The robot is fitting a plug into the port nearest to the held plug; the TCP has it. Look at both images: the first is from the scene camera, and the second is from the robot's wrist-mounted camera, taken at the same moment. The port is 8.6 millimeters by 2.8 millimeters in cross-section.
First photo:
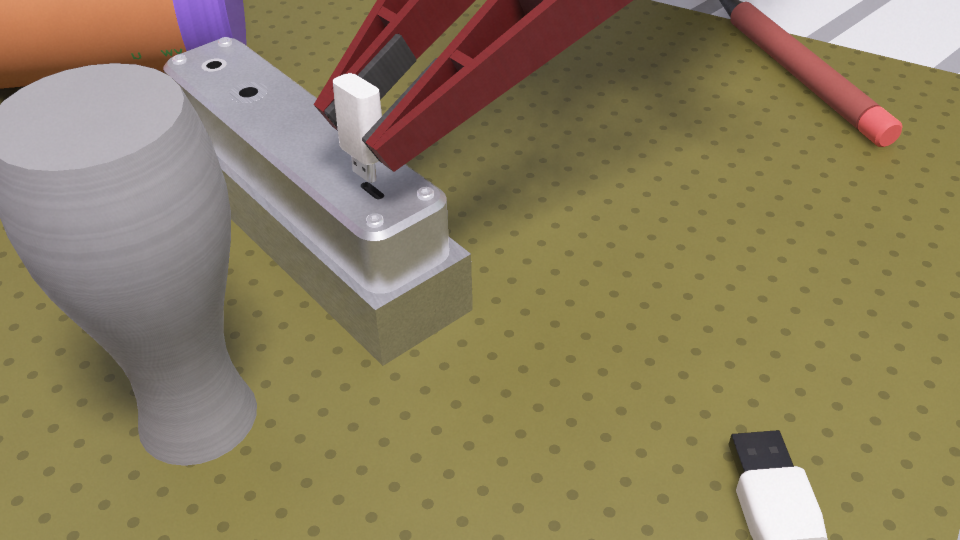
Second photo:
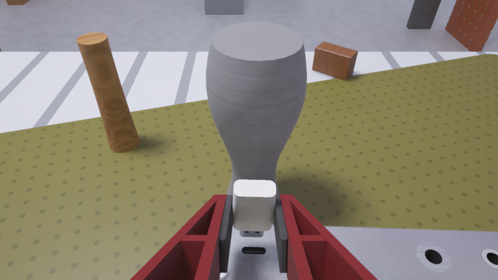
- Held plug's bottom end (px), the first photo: (364, 175)
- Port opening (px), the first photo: (372, 190)
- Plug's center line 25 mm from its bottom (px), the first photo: (355, 86)
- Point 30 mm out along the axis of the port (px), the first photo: (359, 90)
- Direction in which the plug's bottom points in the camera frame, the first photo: [0.00, 0.76, 0.65]
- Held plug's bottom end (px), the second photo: (251, 234)
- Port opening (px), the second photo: (253, 250)
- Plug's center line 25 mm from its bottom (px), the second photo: (254, 188)
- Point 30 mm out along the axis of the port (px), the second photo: (255, 195)
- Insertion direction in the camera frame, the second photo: [-0.01, 0.76, 0.65]
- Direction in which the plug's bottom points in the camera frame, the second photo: [-0.03, 0.73, 0.69]
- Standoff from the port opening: 6.6 mm
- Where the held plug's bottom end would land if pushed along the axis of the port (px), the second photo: (251, 244)
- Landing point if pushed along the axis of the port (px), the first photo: (367, 196)

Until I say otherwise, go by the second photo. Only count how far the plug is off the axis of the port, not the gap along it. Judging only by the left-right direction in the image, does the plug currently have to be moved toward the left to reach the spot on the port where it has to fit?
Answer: No

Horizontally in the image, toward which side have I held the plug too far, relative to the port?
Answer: The left.

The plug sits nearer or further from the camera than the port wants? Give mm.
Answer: Further, 2.2 mm.

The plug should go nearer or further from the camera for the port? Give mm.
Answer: Nearer, 2.2 mm.

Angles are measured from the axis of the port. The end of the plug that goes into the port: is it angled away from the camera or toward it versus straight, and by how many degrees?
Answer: Away from the camera, 2°

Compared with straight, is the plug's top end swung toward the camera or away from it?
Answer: The top end is swung toward the camera.

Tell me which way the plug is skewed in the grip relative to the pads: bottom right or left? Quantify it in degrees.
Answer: Left, 2°

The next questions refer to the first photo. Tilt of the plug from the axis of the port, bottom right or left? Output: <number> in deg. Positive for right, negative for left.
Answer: -1

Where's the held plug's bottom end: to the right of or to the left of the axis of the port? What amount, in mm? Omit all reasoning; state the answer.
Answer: Left, 1.4 mm
